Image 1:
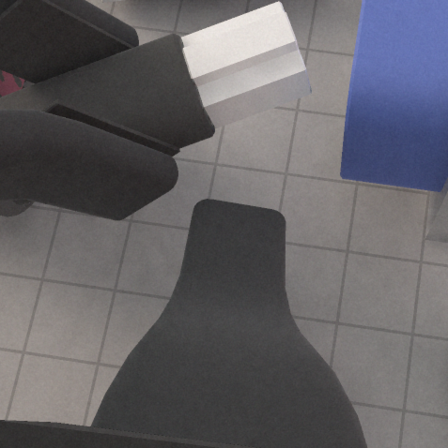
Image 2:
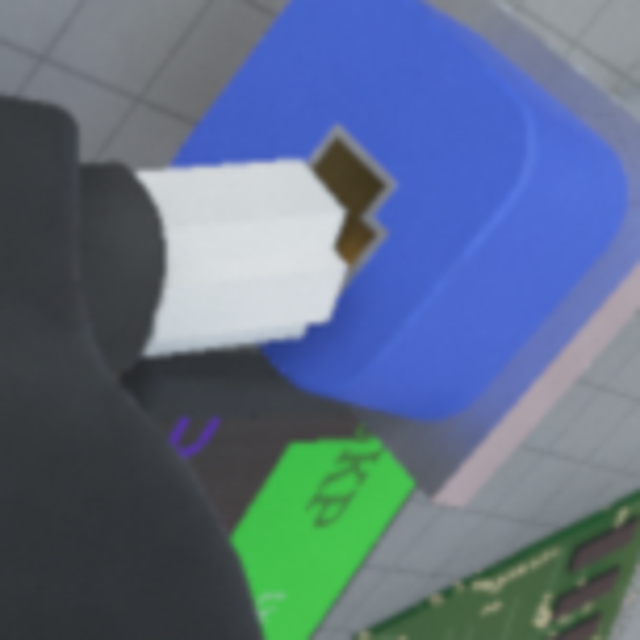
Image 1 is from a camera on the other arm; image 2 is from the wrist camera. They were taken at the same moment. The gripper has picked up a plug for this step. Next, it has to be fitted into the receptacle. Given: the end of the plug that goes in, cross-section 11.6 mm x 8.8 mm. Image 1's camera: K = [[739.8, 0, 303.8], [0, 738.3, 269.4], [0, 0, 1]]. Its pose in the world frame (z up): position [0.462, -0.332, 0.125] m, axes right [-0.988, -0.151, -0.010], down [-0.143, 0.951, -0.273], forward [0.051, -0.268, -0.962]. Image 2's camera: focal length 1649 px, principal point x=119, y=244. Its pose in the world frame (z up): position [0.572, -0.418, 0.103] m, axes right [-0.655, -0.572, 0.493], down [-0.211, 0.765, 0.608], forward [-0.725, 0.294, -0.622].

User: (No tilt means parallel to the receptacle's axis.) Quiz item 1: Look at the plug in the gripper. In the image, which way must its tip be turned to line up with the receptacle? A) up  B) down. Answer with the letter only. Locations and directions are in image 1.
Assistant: B
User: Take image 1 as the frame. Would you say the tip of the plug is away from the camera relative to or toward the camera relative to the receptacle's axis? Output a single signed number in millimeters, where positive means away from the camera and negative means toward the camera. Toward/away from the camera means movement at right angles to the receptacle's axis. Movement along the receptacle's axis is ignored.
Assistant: -5.9
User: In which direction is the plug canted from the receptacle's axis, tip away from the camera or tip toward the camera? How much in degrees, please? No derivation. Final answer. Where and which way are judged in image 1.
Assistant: Away, 9°
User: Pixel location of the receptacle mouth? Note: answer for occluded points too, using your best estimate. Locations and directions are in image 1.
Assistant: x=352, y=79
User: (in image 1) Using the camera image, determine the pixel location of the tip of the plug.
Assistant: x=296, y=47
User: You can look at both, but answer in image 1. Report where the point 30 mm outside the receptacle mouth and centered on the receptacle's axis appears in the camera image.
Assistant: x=155, y=53
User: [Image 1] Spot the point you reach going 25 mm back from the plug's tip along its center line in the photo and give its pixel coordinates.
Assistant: x=131, y=108
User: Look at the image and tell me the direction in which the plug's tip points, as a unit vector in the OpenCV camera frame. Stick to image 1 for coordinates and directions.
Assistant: [0.94, -0.33, -0.04]
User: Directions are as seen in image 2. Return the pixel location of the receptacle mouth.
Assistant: x=316, y=217
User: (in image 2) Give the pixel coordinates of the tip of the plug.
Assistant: x=304, y=248
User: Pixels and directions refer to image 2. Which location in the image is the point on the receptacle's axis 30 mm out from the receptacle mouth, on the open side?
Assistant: x=66, y=119
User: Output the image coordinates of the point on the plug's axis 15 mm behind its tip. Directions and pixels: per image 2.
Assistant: x=125, y=266
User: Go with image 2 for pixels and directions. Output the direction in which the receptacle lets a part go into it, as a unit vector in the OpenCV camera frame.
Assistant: [0.66, 0.21, 0.73]
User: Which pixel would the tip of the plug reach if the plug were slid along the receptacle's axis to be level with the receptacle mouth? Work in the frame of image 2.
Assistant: x=364, y=270
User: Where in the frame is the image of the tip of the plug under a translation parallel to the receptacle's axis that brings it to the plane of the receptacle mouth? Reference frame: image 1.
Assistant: x=355, y=55
